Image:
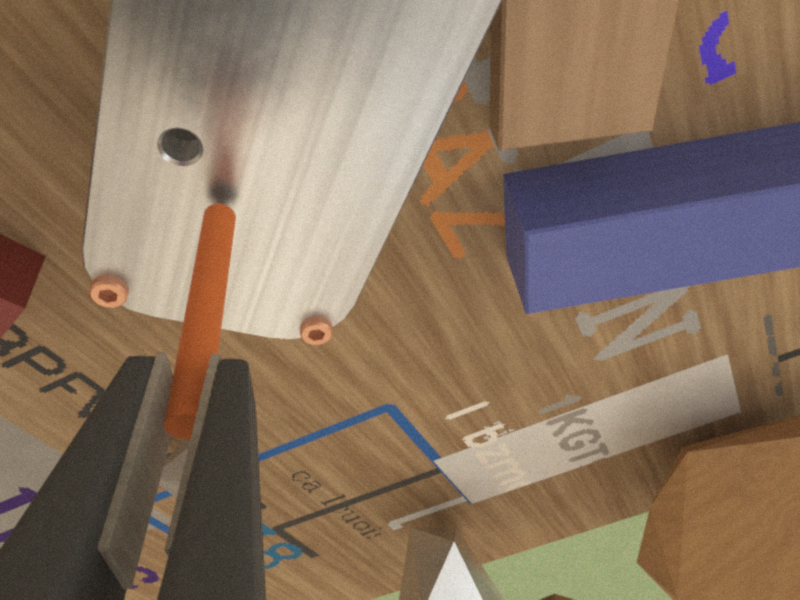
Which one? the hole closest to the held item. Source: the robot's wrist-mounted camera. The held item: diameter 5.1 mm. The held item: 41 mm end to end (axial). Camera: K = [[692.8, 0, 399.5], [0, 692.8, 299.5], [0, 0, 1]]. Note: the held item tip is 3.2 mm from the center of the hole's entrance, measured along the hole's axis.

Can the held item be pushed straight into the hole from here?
No. Shift the held item 8 mm left and 9 mm towards the camera. Then slide it straight in.
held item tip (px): (219, 216)
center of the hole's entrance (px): (180, 147)
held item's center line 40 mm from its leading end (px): (187, 419)
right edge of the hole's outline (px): (199, 151)
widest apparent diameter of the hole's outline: 40 px
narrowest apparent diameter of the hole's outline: 31 px
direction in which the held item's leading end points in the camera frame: [-0.09, -0.70, 0.71]
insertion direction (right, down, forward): [-0.11, -0.70, 0.71]
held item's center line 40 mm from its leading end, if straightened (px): (194, 418)
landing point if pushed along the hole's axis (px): (221, 204)
